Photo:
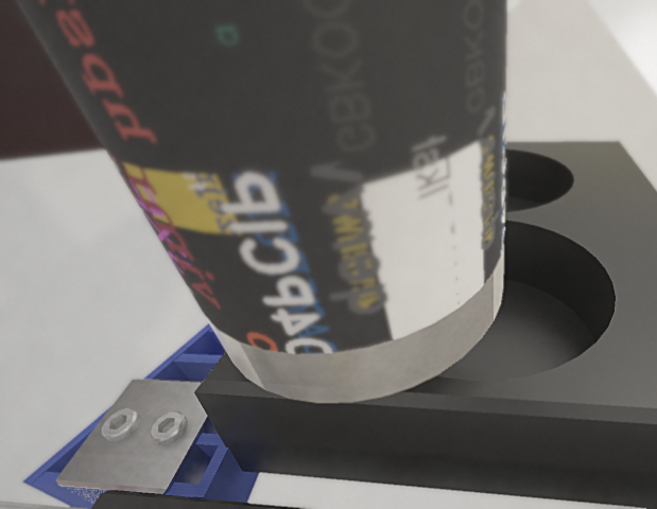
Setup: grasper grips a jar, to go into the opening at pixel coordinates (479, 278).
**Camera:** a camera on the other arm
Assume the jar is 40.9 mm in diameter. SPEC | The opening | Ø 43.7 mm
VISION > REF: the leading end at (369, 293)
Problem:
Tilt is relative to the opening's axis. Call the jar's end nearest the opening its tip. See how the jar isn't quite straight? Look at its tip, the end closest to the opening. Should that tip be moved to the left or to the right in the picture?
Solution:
Left
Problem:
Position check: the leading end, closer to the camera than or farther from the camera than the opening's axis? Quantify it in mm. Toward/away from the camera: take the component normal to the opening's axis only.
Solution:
Closer, 5 mm
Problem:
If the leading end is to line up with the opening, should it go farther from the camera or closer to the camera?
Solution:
Farther
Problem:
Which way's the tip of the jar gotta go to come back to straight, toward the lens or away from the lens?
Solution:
Toward
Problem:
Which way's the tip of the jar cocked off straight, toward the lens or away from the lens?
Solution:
Away
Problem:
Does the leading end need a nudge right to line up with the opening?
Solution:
Yes
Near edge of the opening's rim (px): (507, 379)
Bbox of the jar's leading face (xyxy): [245, 228, 488, 397]
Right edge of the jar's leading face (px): (487, 279)
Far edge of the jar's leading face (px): (374, 229)
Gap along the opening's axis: 3 mm
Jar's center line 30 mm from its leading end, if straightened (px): (330, 88)
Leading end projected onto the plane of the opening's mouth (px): (372, 306)
